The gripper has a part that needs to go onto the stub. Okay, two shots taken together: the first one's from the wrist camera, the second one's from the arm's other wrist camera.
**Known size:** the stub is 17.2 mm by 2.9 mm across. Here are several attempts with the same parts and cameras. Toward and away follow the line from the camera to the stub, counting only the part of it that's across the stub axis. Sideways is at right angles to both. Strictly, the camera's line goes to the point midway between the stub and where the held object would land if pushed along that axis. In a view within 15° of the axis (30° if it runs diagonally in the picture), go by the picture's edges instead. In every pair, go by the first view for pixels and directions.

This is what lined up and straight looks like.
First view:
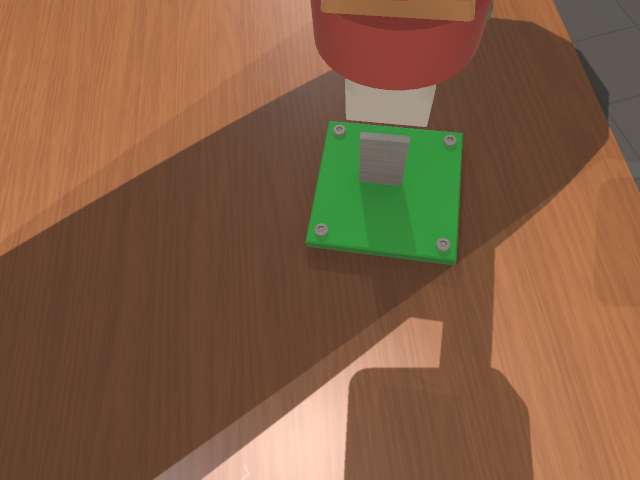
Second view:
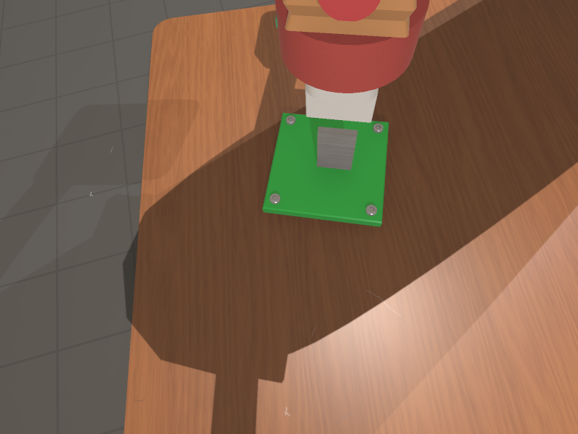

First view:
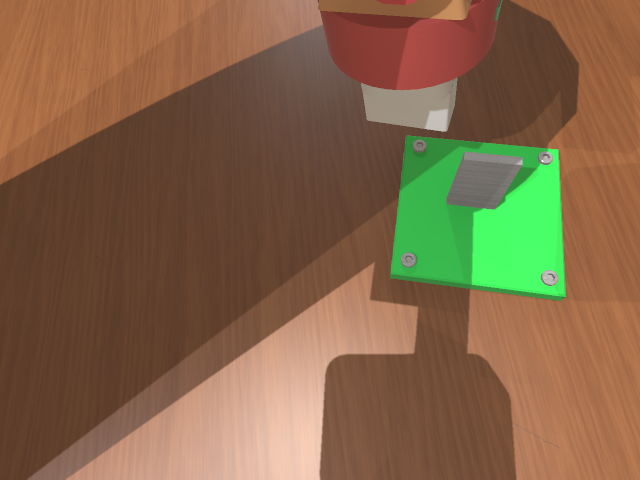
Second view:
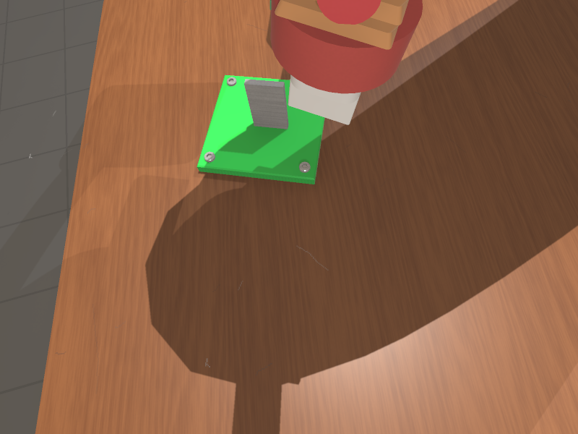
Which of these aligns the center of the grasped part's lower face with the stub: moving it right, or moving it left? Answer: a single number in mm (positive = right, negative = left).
28.3
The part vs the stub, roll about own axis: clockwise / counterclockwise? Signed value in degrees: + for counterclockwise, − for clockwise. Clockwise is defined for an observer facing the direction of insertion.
-9.9
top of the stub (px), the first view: (493, 158)
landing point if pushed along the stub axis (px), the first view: (408, 119)

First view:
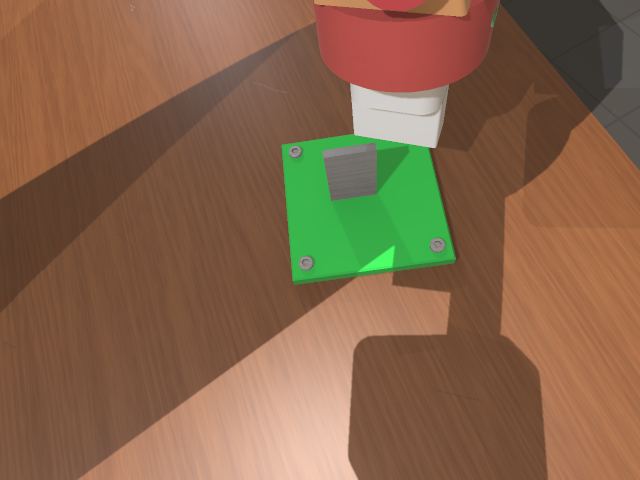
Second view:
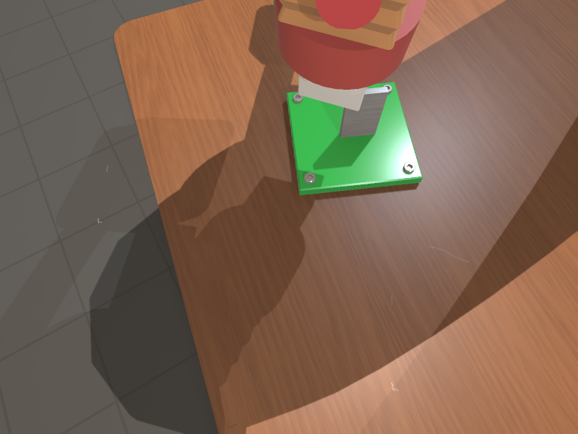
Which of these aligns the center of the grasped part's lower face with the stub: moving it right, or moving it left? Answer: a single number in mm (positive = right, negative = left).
-15.3
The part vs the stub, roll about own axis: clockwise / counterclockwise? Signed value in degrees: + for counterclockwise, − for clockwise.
-24.4
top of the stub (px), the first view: (349, 150)
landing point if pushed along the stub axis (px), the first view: (397, 137)

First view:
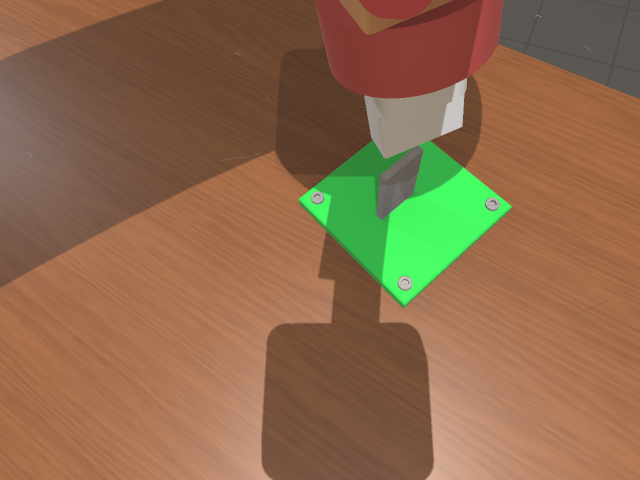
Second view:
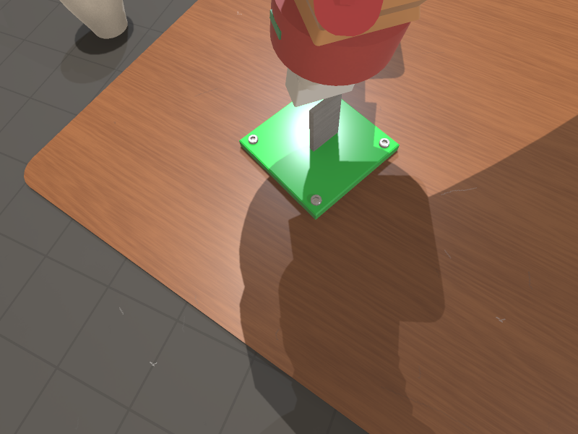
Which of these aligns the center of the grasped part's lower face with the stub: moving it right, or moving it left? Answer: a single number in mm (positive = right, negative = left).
-2.5
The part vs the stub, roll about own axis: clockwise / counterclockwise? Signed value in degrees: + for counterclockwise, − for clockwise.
-20.4
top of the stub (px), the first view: (402, 162)
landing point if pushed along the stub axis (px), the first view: (411, 154)

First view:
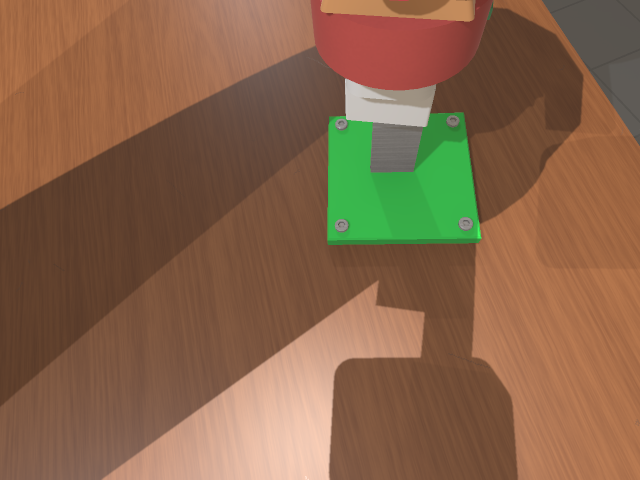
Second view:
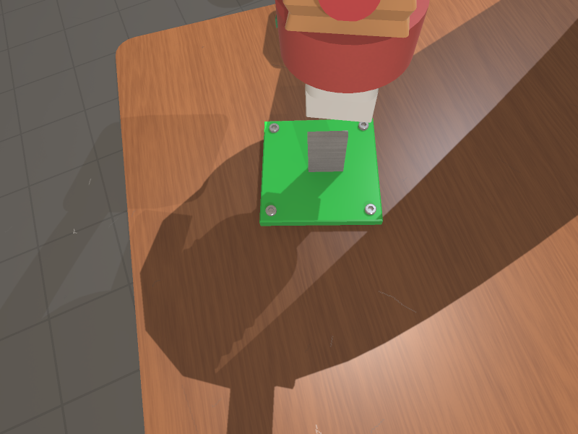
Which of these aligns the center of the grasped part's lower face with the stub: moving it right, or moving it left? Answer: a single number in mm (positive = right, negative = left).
3.9
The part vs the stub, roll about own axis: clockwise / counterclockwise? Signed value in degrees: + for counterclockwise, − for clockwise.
-8.5
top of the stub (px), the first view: (397, 123)
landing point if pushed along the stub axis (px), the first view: (385, 132)

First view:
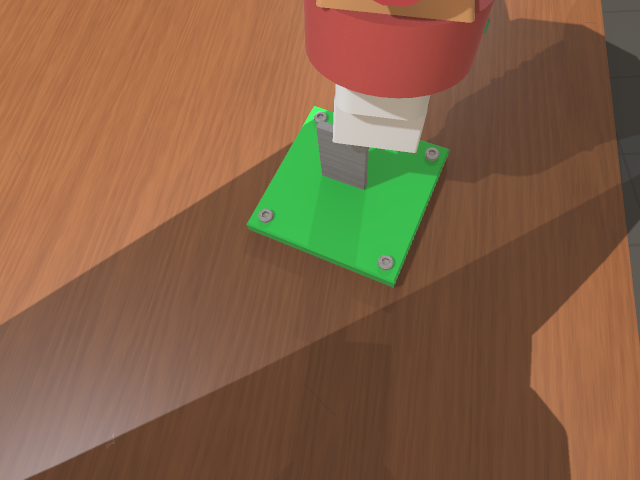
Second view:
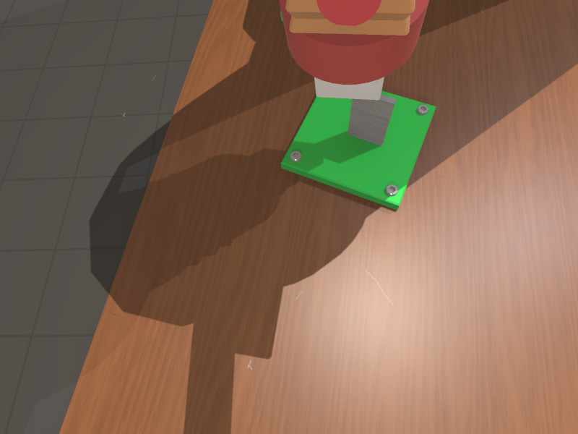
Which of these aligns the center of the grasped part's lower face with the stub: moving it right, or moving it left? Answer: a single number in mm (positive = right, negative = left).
-10.5
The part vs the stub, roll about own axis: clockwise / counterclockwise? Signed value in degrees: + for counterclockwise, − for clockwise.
15.2
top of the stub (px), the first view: (342, 131)
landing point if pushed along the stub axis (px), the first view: (375, 139)
